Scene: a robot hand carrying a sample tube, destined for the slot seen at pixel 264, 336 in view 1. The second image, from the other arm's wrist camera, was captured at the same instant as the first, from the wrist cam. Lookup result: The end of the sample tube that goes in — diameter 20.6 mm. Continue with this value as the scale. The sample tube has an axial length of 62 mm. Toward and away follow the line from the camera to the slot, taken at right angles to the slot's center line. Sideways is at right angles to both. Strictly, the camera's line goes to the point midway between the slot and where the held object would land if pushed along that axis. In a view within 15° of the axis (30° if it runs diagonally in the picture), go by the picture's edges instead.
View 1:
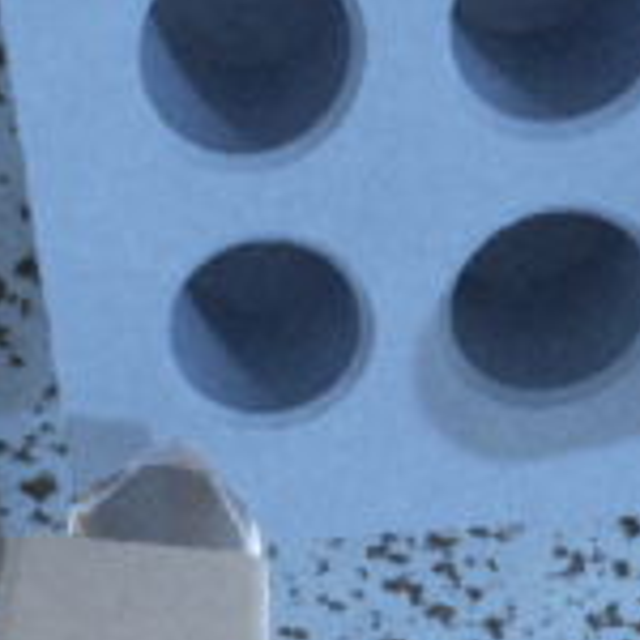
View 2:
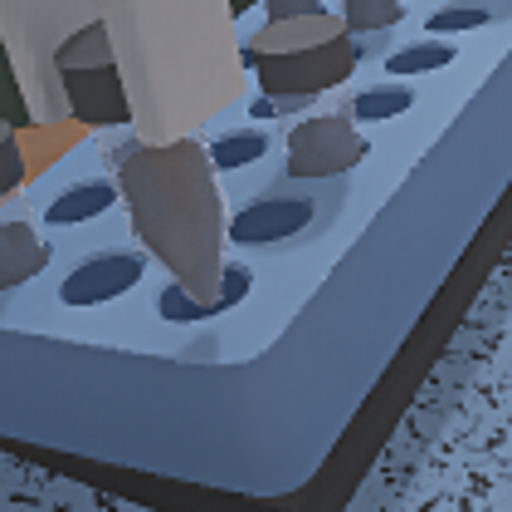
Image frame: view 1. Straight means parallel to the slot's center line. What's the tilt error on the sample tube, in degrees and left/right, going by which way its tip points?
3° right

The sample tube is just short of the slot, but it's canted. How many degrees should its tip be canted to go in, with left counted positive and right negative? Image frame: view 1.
+3°

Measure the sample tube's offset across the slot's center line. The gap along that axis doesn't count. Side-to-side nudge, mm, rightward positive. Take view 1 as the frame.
9.4 mm

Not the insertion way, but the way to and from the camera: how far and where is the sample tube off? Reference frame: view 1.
11.8 mm too far from the camera

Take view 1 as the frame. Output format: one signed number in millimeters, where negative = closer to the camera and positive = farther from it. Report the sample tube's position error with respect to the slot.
11.8
